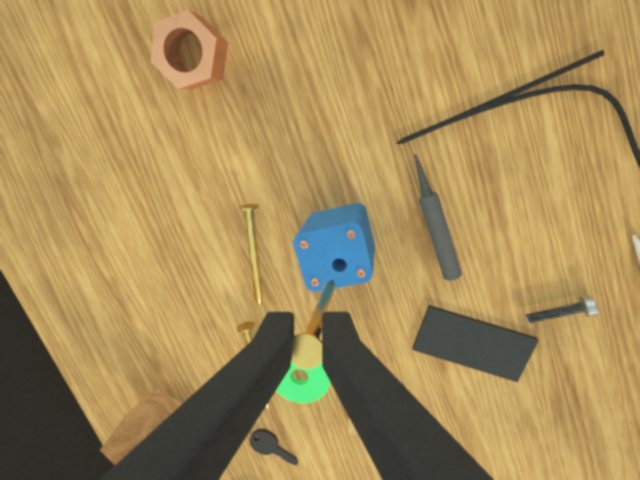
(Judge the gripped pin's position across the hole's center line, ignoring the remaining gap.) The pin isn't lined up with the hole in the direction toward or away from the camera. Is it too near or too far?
Too far
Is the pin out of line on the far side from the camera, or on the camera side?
On the far side from the camera, 1 mm.
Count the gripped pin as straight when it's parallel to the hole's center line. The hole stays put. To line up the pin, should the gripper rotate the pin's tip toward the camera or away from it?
Rotate the tip 3° toward the camera.
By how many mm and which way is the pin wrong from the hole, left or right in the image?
1 mm left
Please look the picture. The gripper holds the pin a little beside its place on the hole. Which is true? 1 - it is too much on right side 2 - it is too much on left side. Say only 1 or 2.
2
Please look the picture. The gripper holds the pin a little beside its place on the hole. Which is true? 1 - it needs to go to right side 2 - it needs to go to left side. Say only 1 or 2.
1
